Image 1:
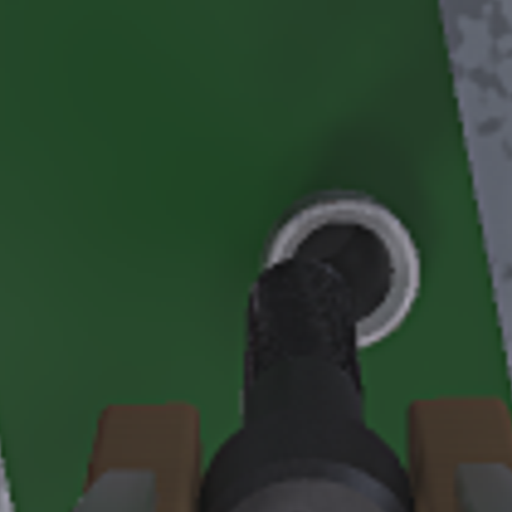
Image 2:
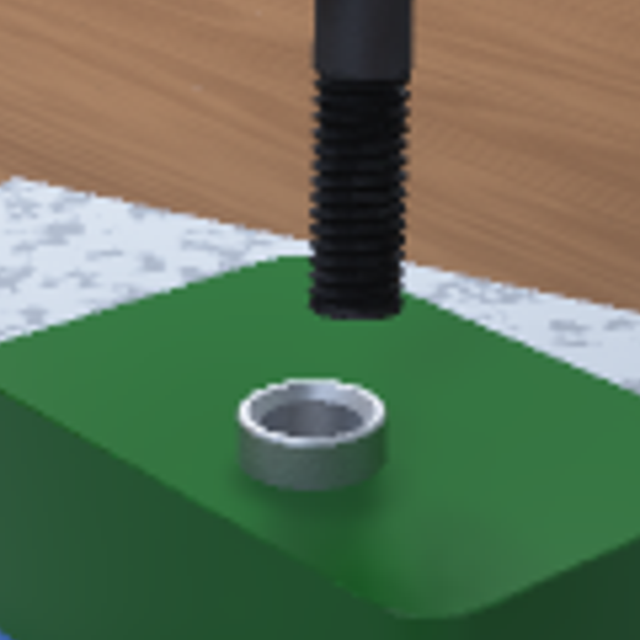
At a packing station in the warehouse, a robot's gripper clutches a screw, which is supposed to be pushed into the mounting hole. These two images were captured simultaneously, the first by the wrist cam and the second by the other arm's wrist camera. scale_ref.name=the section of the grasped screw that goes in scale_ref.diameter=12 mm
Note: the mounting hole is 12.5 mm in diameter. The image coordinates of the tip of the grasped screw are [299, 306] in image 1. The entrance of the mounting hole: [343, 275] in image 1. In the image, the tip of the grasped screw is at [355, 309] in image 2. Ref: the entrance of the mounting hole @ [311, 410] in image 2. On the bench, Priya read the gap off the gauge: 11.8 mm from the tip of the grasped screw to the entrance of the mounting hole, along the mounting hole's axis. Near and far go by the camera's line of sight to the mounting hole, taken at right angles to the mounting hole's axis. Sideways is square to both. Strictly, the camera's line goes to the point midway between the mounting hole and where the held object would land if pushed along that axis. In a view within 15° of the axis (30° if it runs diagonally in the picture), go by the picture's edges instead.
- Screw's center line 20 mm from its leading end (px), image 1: [301, 376]
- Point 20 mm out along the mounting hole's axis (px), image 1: [368, 319]
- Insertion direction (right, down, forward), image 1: [-0.06, -0.10, 0.99]
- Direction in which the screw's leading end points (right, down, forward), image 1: [0.04, -0.21, 0.98]
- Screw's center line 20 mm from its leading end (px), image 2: [360, 145]
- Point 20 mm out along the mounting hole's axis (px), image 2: [309, 256]
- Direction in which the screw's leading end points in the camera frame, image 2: [-0.05, 0.94, 0.34]
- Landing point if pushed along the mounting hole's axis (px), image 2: [355, 397]
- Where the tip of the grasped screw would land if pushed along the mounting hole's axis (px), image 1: [288, 281]
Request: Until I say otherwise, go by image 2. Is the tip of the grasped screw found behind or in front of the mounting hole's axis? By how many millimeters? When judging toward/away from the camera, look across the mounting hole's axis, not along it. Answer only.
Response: 3.5 mm behind
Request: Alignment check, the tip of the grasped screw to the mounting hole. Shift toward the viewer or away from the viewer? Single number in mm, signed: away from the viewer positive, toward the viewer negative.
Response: -3.5
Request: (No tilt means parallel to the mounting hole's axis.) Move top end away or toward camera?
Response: toward
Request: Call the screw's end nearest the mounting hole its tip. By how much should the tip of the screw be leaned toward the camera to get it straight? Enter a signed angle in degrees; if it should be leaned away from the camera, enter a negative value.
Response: -8°
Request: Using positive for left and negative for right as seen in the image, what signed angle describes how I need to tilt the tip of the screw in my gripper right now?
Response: -2°
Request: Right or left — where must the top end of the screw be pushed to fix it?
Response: It must be pushed to the left.
